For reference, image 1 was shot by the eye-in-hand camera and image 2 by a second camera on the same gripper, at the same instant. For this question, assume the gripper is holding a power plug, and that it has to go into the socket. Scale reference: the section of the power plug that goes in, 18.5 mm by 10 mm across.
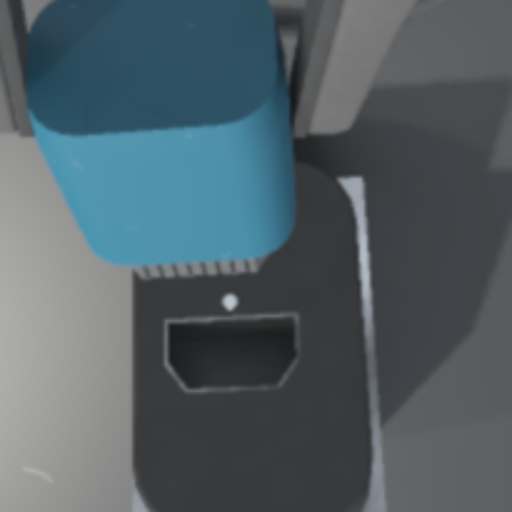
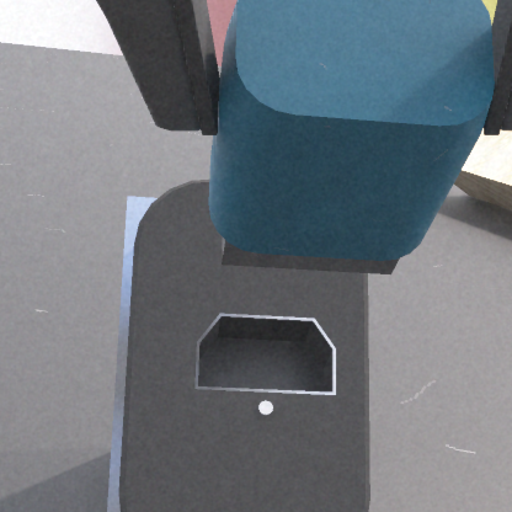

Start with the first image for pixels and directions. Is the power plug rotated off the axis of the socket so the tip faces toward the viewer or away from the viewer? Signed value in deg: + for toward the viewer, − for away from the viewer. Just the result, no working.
0
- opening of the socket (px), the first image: (231, 353)
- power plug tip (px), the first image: (198, 235)
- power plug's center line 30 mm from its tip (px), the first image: (160, 98)
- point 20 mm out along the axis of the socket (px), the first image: (218, 306)
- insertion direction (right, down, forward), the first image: [0.15, 0.33, 0.93]
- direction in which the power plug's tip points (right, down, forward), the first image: [0.15, 0.33, 0.93]
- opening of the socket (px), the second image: (266, 353)
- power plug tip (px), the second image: (307, 228)
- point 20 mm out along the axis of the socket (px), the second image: (282, 305)
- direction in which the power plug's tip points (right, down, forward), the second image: [-0.15, 0.33, 0.93]
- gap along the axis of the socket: 44 mm
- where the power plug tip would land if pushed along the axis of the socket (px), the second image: (267, 352)
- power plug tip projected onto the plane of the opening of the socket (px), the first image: (230, 354)
